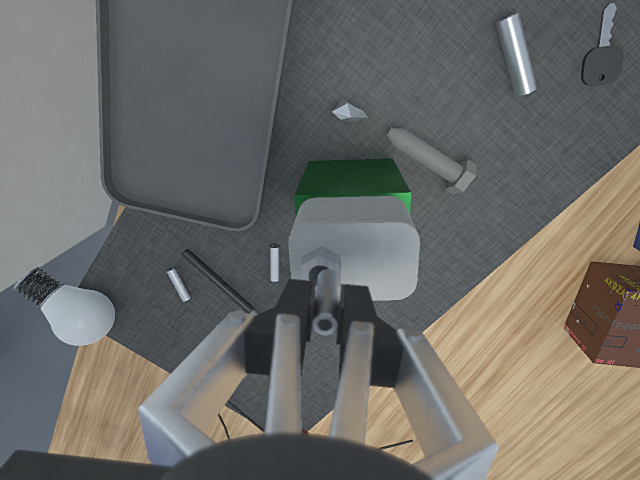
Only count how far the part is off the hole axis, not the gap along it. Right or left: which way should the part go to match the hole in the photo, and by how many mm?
Left, 3.6 mm

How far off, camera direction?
5.2 mm too close to the camera.

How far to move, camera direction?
5.2 mm away from the camera.
